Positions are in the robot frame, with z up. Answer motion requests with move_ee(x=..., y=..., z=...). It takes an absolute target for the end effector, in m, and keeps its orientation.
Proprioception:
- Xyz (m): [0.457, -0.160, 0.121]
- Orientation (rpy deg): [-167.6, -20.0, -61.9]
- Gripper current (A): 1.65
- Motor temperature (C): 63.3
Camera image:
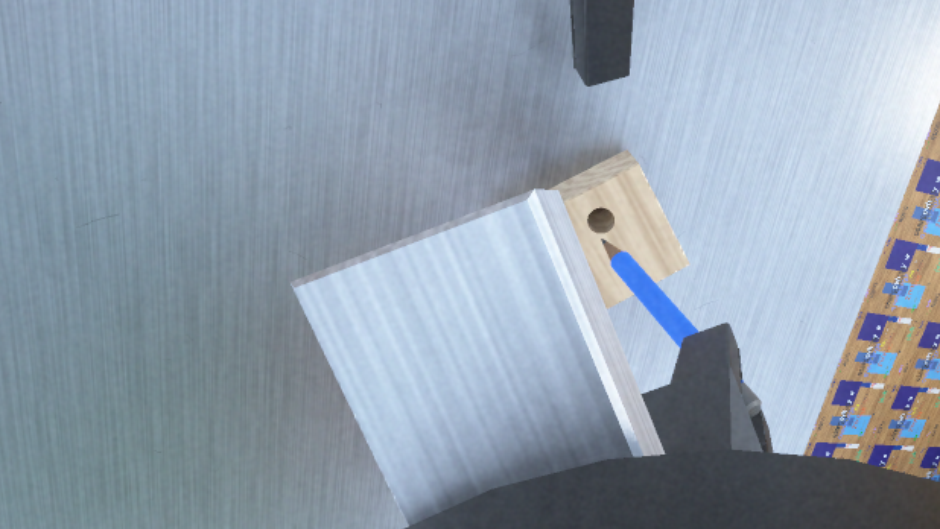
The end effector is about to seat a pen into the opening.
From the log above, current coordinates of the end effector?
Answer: [0.457, -0.160, 0.121]
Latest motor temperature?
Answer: 63.3 C
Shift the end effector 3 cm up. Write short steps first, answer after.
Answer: Now at [0.457, -0.160, 0.121]
Move by [0.000, 0.000, 0.030]
x: 0.457 + 0.000 = 0.457
y: -0.160 + 0.000 = -0.160
z: 0.121 + 0.030 = 0.151
Final answer: move_ee(x=0.457, y=-0.160, z=0.151)
